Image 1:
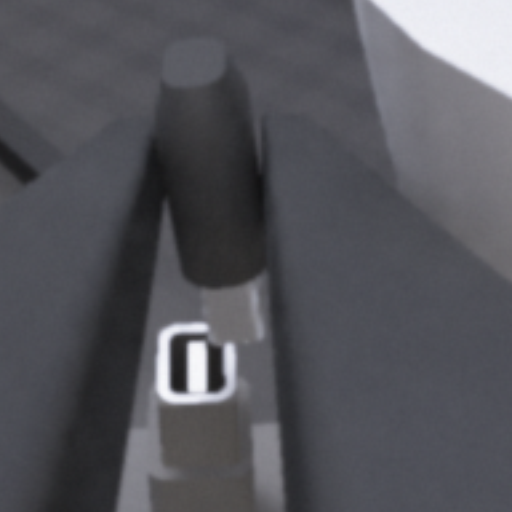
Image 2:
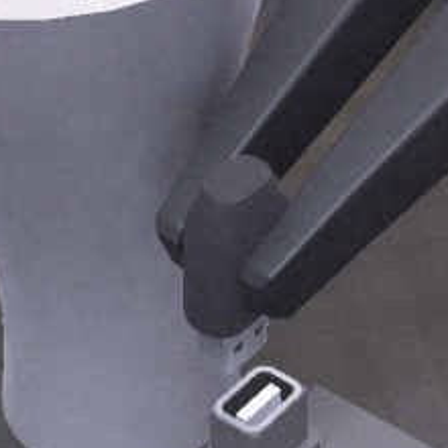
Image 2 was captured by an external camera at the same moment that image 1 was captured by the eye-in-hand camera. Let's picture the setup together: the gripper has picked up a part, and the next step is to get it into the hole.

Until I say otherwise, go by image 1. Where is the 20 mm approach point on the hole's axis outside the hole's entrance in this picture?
(190, 242)

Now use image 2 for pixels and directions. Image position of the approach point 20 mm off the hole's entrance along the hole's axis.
(254, 307)

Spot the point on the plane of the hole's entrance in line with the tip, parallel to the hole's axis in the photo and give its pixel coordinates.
(233, 384)

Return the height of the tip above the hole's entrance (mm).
8.0 mm

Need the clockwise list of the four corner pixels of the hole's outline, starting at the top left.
(217, 408), (262, 368), (298, 388), (253, 429)

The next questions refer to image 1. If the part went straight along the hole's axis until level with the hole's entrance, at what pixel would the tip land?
(237, 360)

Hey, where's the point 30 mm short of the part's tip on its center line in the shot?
(202, 114)

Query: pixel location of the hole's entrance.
(196, 362)

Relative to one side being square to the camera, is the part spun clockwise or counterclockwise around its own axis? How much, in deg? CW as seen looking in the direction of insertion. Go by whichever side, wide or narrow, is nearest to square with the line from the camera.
Clockwise, 6°

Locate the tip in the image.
(236, 314)

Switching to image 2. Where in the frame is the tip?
(230, 349)

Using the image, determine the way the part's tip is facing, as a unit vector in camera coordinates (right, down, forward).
[-0.04, 0.62, 0.78]

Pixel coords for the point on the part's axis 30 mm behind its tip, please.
(235, 213)

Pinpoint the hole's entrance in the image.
(258, 398)
